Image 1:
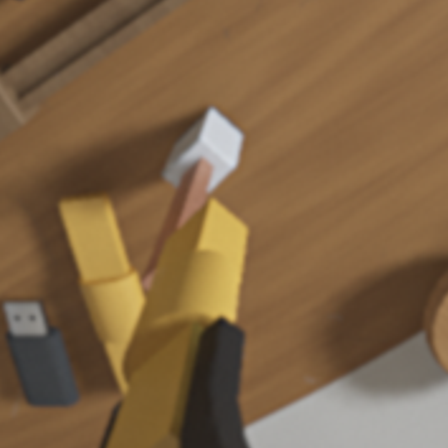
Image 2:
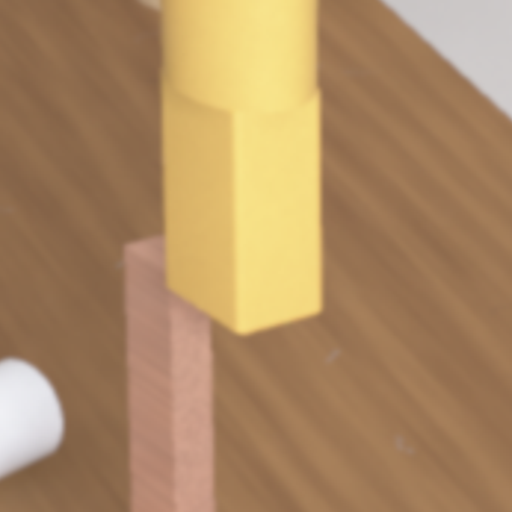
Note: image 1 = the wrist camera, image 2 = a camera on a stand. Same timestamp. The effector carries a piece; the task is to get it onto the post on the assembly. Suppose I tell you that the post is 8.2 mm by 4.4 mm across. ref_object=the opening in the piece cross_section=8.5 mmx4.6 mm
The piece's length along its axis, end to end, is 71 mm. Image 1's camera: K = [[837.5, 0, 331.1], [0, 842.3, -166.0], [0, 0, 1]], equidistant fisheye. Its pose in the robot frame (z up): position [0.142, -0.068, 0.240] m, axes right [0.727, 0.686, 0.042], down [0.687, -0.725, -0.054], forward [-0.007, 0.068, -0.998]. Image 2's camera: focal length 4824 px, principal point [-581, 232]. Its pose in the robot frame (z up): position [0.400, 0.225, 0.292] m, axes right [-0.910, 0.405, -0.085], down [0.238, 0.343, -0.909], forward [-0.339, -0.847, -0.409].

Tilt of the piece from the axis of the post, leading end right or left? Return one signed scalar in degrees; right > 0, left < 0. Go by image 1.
0

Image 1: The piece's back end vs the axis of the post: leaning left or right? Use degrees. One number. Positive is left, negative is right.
0

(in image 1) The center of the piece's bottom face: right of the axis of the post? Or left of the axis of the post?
Right

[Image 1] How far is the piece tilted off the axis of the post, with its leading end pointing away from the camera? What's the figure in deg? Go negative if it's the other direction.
0

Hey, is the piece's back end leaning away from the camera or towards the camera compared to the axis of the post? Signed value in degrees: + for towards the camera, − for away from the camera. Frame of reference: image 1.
0

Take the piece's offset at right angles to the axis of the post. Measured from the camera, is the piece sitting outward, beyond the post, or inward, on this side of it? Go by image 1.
Inward

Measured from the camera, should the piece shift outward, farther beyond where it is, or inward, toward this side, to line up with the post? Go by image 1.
Outward

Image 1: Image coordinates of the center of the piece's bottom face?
[206, 235]

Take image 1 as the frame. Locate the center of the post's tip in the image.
[162, 278]

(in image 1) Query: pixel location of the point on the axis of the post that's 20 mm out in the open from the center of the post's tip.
[145, 328]

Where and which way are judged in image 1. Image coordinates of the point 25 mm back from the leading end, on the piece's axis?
[191, 296]

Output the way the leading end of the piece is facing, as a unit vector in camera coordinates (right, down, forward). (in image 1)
[-0.04, 0.05, 1.00]

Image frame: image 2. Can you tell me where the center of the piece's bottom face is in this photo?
[243, 300]

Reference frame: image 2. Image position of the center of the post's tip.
[166, 254]

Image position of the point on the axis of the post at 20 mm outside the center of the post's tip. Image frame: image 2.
[161, 65]

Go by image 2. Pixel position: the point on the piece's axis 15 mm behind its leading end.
[240, 156]

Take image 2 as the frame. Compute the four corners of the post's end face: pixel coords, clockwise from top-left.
[124, 245], [163, 234], [209, 263], [169, 274]

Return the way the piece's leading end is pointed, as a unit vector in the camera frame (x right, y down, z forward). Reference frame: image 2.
[0.09, 0.91, 0.41]

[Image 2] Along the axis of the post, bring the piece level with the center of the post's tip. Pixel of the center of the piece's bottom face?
[243, 301]

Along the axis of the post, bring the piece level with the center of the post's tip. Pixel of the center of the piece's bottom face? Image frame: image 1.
[206, 234]

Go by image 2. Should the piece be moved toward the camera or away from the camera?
away from the camera

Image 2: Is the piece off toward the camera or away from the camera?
toward the camera
